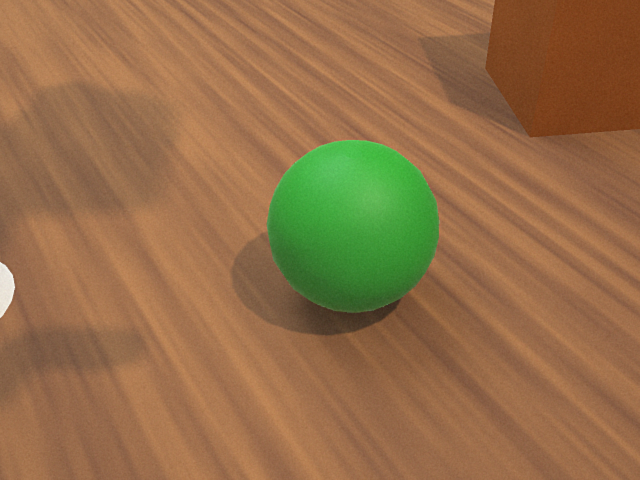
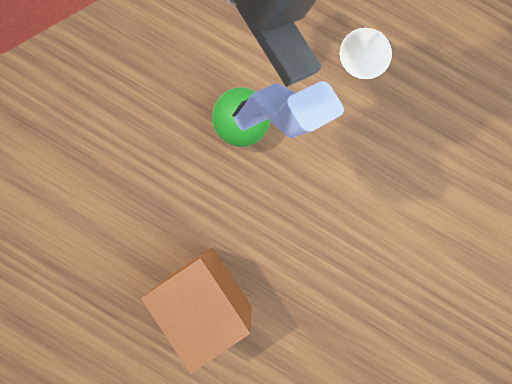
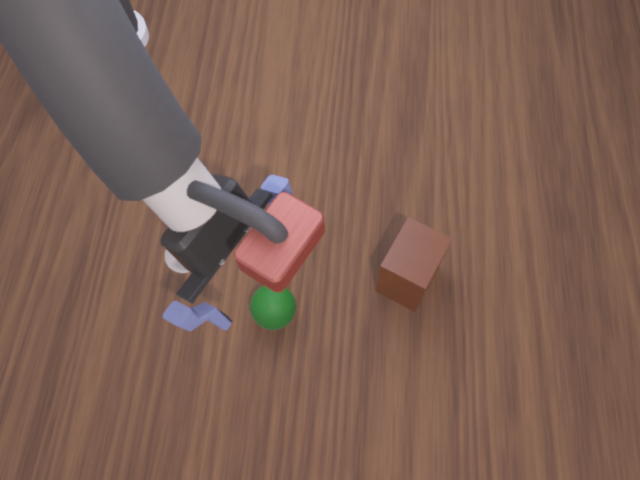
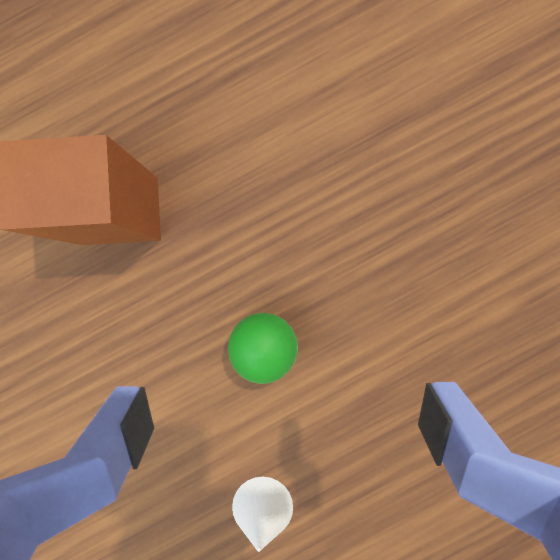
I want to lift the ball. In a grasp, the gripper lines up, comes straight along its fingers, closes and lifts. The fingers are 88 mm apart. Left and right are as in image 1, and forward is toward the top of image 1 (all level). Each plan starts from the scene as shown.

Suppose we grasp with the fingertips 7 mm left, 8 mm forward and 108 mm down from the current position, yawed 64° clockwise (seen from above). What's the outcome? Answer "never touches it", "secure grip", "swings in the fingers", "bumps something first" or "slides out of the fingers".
never touches it

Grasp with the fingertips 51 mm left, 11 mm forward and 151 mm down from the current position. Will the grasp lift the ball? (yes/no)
no

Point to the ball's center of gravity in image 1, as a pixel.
(352, 226)

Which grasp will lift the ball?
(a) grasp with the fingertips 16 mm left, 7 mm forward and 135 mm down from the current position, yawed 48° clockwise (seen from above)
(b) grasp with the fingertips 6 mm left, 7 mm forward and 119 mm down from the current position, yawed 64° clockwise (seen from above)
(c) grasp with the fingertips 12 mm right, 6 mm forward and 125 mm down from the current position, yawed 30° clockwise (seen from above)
(a)

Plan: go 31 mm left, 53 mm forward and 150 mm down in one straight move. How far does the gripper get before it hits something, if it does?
About 137 mm

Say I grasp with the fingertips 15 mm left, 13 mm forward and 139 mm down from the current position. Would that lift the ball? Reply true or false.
true

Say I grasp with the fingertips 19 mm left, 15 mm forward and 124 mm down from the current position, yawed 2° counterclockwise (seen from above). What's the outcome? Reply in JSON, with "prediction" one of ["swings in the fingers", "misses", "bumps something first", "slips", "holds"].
{"prediction": "slips"}

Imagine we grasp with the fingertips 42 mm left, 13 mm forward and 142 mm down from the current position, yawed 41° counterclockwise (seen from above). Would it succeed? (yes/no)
no
